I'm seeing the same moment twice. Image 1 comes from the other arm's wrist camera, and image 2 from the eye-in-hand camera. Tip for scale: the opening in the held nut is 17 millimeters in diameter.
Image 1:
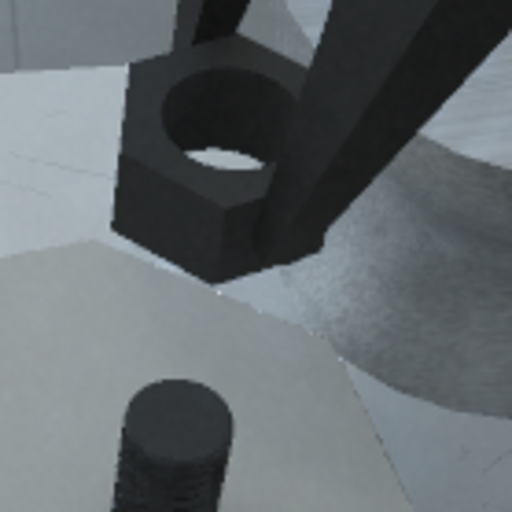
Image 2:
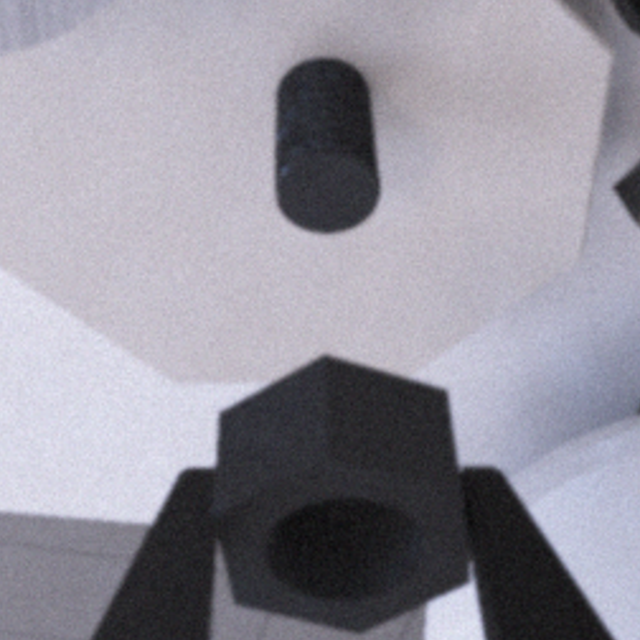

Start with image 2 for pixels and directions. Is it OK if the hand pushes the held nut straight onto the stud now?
Yes. It's lined up and straight, so push it straight on.
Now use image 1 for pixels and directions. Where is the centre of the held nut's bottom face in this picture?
[218, 199]
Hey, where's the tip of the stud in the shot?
[179, 419]
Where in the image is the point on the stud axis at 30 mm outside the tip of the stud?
[203, 275]
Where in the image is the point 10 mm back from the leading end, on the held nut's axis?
[228, 139]
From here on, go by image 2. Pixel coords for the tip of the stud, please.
[327, 195]
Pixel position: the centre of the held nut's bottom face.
[339, 443]
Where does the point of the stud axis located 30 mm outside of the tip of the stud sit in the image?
[335, 352]
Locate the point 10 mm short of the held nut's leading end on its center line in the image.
[343, 520]
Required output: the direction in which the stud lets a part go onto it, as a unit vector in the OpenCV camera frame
[-0.01, -0.51, 0.86]
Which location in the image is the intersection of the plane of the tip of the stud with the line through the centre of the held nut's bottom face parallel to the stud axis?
[327, 194]
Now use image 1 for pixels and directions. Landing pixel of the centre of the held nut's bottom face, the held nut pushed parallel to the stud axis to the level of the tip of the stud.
[181, 418]
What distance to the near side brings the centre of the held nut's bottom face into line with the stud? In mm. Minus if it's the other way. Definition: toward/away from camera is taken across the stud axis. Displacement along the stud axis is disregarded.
0.1
